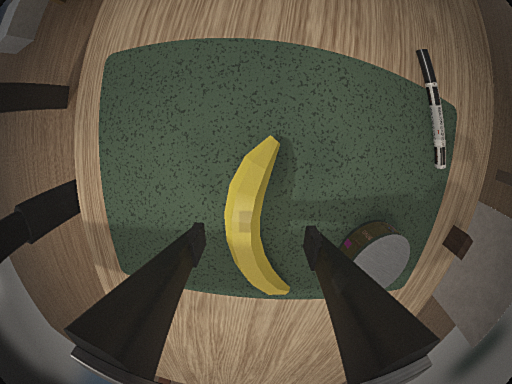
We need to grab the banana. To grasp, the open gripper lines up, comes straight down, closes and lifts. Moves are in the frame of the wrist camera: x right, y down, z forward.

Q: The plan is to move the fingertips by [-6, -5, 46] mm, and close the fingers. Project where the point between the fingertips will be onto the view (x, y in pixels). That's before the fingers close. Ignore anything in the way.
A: [248, 220]

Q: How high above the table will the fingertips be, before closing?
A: 6 mm

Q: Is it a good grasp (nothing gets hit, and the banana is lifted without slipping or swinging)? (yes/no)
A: yes

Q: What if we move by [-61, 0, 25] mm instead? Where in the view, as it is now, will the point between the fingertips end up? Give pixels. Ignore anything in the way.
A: [186, 228]

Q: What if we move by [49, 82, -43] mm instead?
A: [324, 357]

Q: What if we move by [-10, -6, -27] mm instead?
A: [237, 236]

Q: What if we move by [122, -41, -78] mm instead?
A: [471, 175]

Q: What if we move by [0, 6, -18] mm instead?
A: [254, 251]

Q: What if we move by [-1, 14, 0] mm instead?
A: [253, 254]

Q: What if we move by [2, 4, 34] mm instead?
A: [256, 232]
